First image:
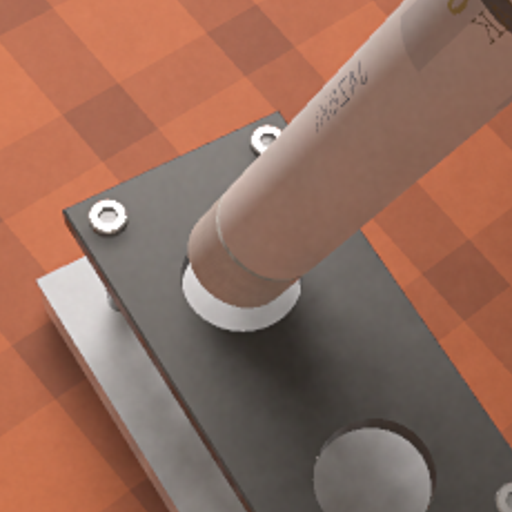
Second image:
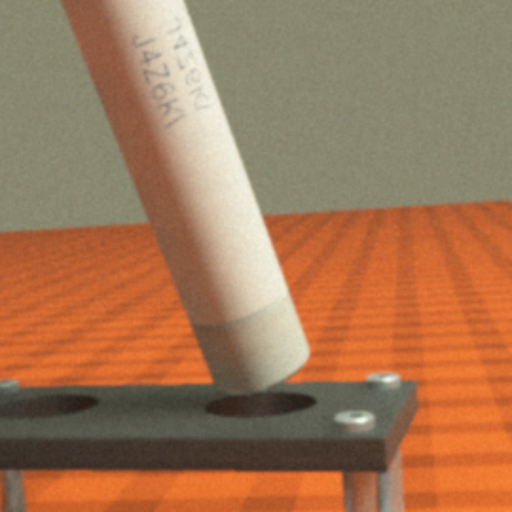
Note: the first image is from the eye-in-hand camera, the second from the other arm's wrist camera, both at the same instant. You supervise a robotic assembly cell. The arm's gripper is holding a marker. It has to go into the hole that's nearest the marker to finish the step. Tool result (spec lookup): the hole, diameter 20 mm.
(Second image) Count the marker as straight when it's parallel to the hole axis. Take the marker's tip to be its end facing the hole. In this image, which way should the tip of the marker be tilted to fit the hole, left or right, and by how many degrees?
Left, 15.4 degrees
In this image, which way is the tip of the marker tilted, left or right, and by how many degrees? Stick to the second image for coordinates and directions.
Right, 15.4 degrees
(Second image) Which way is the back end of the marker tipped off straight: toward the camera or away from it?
The back end is tipped toward the camera.
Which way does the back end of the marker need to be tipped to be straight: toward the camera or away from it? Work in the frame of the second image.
The back end needs to be tipped away from the camera.
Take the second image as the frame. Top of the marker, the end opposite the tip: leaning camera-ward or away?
Camera-ward
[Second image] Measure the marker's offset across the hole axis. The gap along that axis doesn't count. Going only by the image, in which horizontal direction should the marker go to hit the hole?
Leftward
